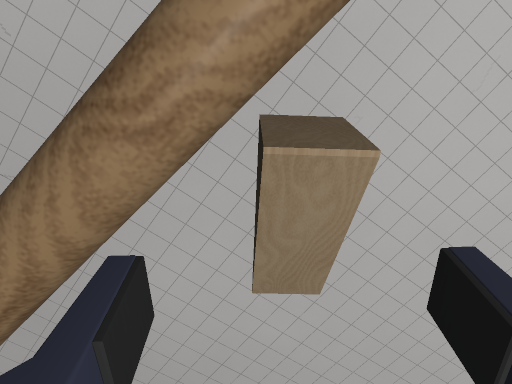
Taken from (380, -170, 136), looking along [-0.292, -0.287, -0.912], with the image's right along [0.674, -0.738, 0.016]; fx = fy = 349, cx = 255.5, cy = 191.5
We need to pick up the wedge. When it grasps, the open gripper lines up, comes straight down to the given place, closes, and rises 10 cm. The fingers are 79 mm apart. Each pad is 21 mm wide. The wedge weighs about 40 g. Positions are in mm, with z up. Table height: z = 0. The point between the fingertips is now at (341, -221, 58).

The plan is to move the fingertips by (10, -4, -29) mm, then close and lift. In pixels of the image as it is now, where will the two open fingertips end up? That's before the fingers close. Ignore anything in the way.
(198, 221) and (423, 215)

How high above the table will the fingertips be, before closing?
29 mm

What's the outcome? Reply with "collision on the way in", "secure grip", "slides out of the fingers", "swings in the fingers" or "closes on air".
secure grip

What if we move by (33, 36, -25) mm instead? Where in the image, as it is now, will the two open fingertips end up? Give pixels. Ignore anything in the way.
(137, 92) and (411, 86)

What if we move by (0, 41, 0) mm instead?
(11, 197) and (333, 189)

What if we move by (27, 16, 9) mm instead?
(151, 198) and (508, 189)
